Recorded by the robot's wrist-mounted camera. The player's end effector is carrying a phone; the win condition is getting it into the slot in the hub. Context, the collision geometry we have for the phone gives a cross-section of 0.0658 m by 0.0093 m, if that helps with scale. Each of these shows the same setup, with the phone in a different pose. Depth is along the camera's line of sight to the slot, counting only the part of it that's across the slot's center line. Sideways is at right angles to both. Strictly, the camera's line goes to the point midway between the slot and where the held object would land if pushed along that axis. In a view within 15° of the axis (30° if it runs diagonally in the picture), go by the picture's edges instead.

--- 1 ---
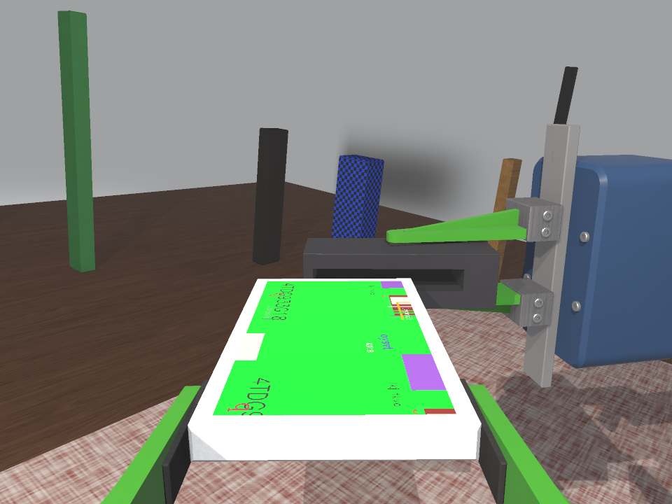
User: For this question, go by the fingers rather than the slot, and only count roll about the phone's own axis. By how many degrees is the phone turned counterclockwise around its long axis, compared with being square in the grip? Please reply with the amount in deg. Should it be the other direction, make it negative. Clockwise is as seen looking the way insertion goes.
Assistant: 0
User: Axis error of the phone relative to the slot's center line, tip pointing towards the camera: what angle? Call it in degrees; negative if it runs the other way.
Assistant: -1
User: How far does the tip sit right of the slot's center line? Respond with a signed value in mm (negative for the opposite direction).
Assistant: -23.8
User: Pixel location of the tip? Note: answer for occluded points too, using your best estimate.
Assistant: [334, 288]
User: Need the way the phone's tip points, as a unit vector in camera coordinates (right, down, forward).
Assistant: [-0.01, -0.24, 0.97]

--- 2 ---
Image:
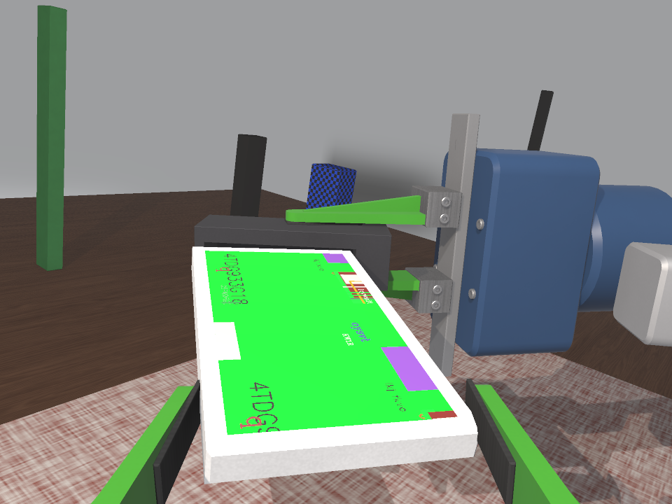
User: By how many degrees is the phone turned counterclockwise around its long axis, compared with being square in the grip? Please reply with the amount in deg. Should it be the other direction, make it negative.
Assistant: -8
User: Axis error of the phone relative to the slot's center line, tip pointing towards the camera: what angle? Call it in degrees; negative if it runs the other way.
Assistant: 3
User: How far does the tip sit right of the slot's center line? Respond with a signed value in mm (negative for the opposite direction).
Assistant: -2.5
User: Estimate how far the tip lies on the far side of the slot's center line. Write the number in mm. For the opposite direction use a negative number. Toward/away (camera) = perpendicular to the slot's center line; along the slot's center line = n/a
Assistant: -1.6
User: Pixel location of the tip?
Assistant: [273, 258]
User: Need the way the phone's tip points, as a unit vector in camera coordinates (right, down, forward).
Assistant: [-0.26, -0.38, 0.89]

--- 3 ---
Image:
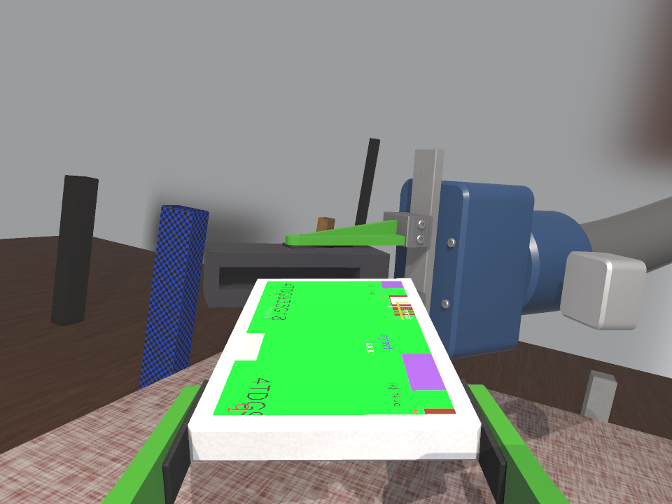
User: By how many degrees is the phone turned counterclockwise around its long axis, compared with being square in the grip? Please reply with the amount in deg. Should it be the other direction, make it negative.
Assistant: 0
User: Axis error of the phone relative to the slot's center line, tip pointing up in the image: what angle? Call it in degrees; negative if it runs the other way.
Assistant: 4
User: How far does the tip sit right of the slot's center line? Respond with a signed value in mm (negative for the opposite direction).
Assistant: 13.4
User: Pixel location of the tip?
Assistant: [334, 288]
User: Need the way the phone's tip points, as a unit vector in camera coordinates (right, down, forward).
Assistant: [-0.01, -0.24, 0.97]

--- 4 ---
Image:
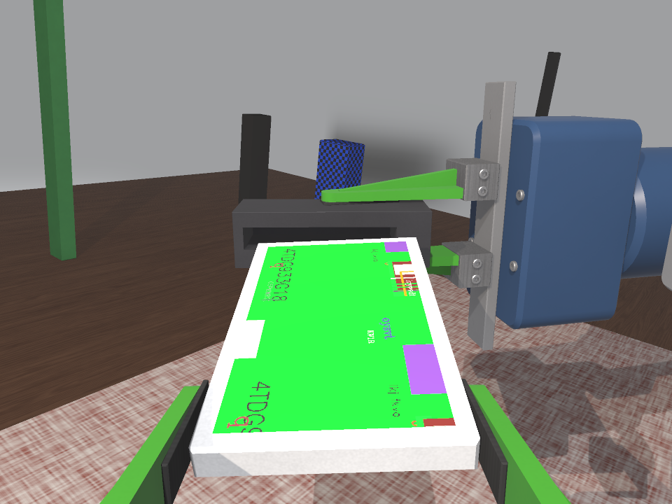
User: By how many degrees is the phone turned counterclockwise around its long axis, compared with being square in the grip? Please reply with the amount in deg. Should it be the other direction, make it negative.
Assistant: 3
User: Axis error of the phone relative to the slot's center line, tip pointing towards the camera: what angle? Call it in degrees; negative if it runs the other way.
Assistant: 8
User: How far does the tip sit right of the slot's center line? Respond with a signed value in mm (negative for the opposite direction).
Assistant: 7.7
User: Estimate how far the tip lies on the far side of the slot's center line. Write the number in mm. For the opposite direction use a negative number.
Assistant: 2.1
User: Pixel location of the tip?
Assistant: [337, 249]
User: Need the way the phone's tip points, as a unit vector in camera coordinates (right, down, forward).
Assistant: [0.01, -0.42, 0.91]

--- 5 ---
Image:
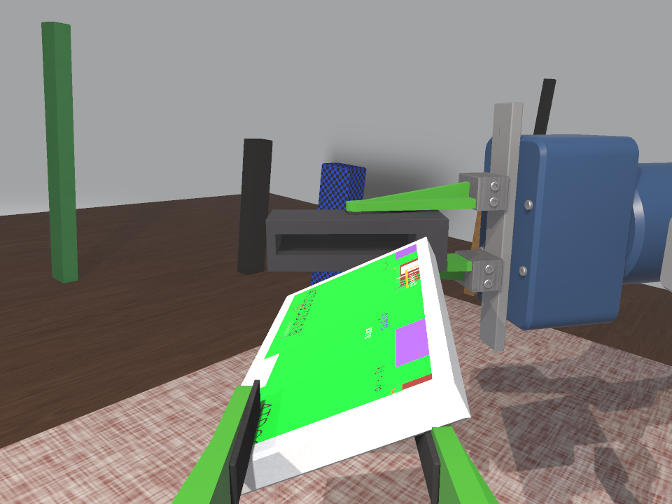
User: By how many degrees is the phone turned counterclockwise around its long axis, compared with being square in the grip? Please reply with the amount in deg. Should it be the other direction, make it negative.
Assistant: 26
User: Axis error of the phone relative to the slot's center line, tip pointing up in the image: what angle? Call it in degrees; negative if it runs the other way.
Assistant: 4
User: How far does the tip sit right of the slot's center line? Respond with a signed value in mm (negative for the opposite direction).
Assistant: 5.2
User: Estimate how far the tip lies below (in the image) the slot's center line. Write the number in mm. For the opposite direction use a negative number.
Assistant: 7.7
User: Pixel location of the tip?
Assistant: [359, 275]
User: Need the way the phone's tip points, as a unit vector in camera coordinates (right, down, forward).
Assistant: [0.11, -0.29, 0.95]

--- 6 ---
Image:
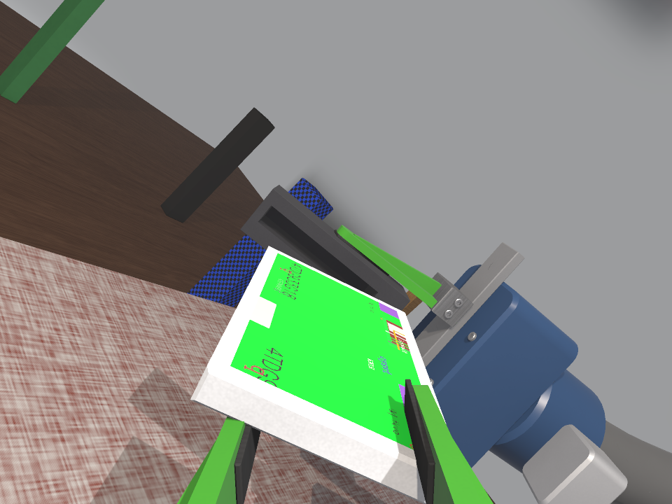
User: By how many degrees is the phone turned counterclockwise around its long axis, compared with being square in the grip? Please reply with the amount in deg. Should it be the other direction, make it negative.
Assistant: -27
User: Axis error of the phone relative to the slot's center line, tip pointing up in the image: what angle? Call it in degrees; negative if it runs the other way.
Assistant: 3
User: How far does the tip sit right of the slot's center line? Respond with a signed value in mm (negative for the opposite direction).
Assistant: 6.7
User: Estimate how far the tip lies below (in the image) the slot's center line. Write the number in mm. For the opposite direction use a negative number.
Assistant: 7.9
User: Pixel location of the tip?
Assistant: [333, 288]
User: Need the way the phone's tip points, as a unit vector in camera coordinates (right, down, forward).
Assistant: [-0.01, -0.24, 0.97]

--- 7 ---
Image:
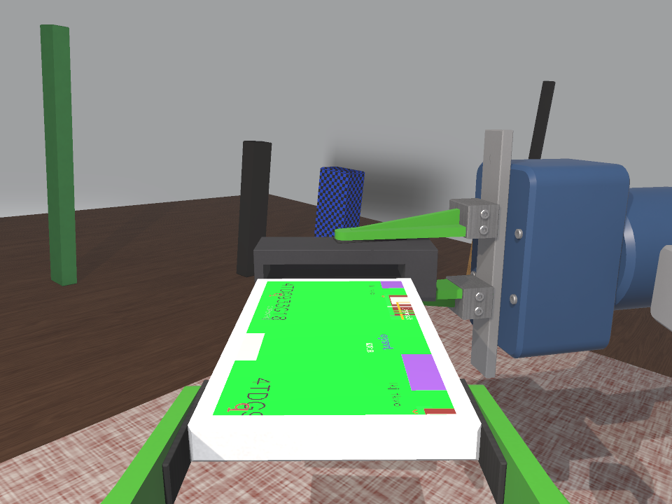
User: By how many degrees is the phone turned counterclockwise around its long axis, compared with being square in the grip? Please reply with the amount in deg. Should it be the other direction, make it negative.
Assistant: 0
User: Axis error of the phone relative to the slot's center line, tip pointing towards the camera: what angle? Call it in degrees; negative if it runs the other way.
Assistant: 0
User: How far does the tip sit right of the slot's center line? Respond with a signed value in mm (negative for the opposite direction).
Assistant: 0.0
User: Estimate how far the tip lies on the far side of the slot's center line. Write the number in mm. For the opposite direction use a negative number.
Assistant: 0.0
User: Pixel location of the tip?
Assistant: [334, 288]
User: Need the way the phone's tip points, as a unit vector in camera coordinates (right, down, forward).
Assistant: [-0.01, -0.24, 0.97]

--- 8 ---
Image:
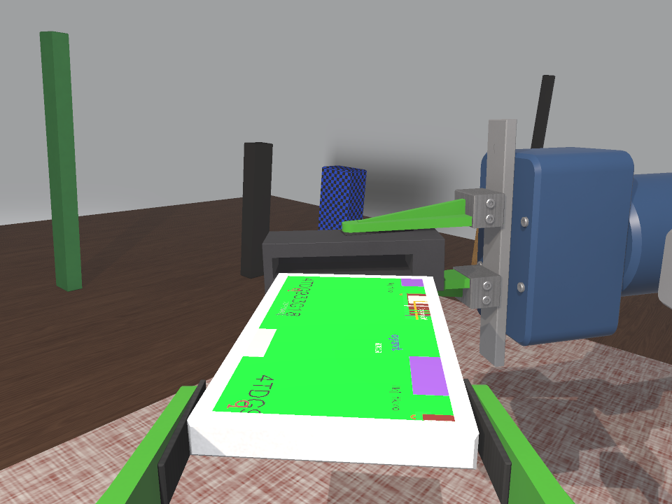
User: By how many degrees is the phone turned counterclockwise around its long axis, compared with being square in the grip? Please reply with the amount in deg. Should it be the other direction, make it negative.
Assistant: 0
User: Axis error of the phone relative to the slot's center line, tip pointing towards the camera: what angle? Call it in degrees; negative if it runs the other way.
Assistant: 1
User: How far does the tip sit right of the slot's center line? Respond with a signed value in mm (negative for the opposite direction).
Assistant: 4.8
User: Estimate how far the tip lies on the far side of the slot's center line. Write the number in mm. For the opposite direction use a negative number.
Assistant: 1.8
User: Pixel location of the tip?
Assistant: [355, 284]
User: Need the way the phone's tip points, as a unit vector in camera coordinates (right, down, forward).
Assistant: [0.08, -0.26, 0.96]
